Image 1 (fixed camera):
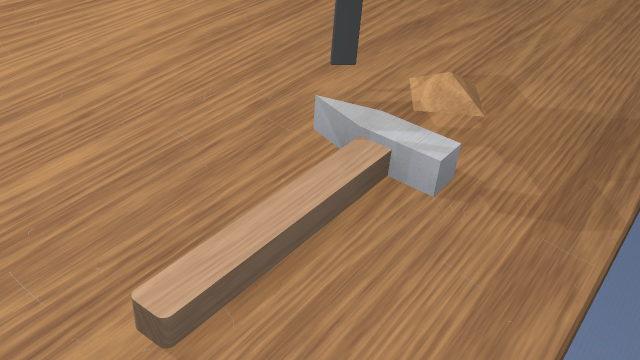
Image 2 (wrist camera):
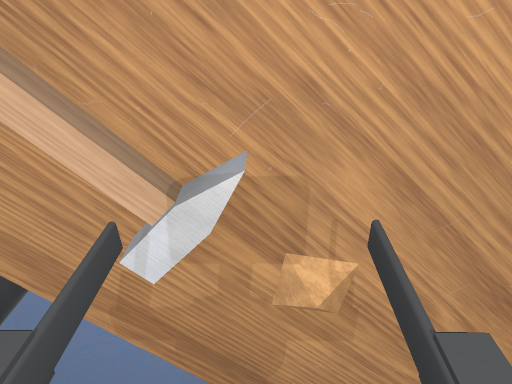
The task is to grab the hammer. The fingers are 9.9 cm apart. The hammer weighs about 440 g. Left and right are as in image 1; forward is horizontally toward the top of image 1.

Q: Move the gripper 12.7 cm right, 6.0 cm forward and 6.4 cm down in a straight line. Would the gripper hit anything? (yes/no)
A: no
